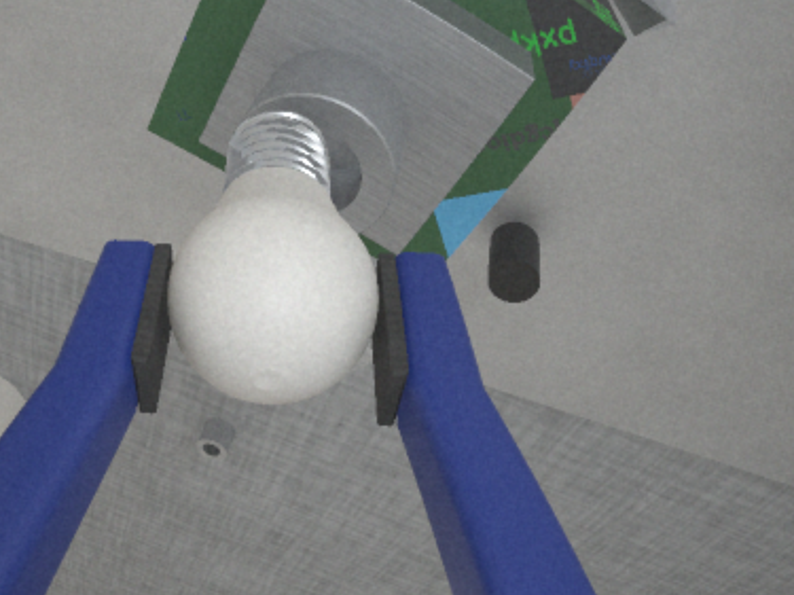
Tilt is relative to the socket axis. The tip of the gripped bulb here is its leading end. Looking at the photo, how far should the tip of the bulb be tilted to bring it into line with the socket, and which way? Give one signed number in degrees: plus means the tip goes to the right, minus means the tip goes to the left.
14°
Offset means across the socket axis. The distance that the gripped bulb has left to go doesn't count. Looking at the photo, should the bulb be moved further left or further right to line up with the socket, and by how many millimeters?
Further right, 6 mm
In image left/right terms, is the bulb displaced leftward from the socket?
Yes
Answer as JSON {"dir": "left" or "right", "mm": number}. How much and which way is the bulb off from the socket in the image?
{"dir": "left", "mm": 6}
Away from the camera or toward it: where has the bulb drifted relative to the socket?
Toward it
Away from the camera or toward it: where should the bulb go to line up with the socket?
Away from it
